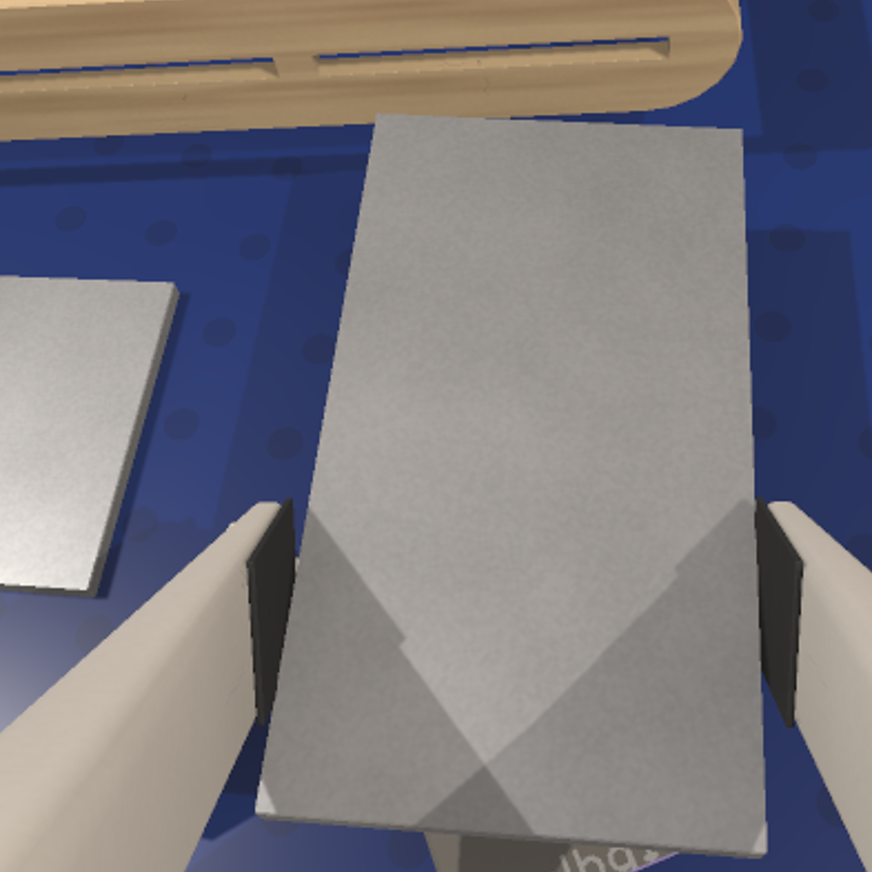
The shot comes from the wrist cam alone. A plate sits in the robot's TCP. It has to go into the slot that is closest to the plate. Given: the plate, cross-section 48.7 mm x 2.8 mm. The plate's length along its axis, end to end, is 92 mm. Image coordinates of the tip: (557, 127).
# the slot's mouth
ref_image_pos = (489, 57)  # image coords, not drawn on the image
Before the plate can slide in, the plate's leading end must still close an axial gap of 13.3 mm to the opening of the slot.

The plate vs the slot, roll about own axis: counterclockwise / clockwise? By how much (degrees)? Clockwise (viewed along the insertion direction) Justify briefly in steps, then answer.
Across its tip, its midline runs from (378, 119) to (740, 135)
Matched to the slot, that would run from (379, 128) to (741, 127)
So it's rolled about 4° clockwise
Final answer: Clockwise, 4°
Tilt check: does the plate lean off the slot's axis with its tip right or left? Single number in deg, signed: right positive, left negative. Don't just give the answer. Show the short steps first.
Tip at (557, 127)
50 mm back along its center line: (534, 455)
If it were straight, that would be at (560, 460)
The difference has a component of 26.1 px left
At about 8.79 px/mm, that's 26.1 / 8.79 = 3.0 mm
Its rear end leans asin(3.0 / 50) = 3° that way, so its tip points right
Final answer: 3
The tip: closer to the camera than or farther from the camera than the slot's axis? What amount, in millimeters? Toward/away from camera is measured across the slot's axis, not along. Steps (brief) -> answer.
Tip at (557, 127), slot at (489, 57)
Gap along the axis ≈ 13.3 mm
Pushed straight in, it lands at (557, 55)
Its miss has a component of 2.1 px closer to the camera
Scale that way ≈ 5.33 px/mm
Offset = 2.1 / 5.33 = 0.4 mm
Final answer: Closer, 0.4 mm
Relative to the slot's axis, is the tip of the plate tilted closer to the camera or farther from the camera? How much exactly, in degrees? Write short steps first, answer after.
Tip at (557, 127)
50 mm back along its center line: (534, 455)
If it were straight, that would be at (560, 460)
The difference has a component of 4.7 px closer to the camera
At about 3.92 px/mm, that's 4.7 / 3.92 = 1.2 mm
Its rear end leans asin(1.2 / 50) = 1° that way, so its tip points farther from the camera
Final answer: Farther, 1°
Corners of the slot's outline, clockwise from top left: (311, 55), (670, 36), (669, 58), (317, 76)
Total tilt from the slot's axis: 4°
